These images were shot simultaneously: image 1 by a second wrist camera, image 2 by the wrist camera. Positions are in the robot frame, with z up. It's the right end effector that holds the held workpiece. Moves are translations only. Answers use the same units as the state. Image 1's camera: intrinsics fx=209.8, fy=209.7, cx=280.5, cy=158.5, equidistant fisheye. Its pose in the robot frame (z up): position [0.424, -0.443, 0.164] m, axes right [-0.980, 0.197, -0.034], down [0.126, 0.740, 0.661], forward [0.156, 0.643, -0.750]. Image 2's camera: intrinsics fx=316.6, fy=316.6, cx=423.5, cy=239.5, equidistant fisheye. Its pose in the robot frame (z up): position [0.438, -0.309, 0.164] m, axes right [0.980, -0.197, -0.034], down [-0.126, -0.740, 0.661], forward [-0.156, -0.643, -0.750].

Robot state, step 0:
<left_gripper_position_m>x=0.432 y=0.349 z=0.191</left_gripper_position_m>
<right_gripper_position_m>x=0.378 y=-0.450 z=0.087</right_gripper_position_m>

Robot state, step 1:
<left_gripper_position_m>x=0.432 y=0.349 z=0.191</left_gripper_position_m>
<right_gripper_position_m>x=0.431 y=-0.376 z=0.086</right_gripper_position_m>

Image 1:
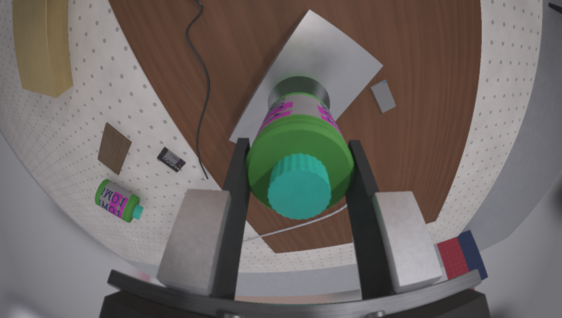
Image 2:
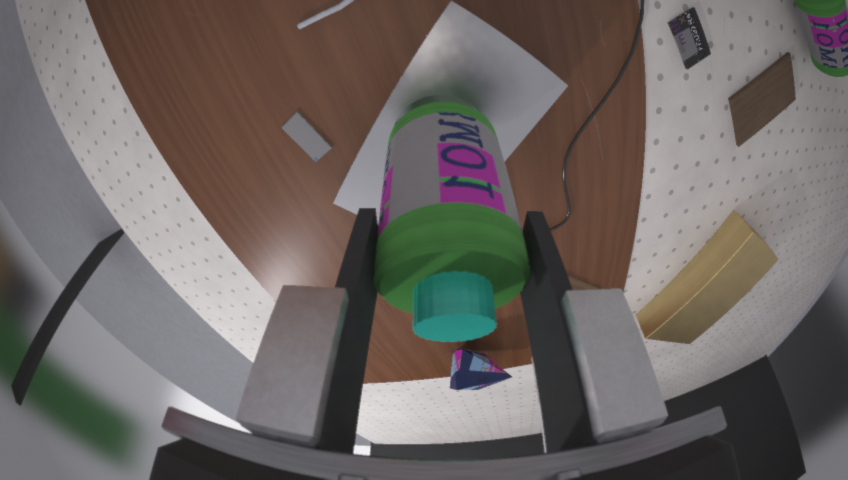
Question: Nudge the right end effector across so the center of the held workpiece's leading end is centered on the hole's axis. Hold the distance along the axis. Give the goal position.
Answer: x=0.429 y=-0.381 z=0.086
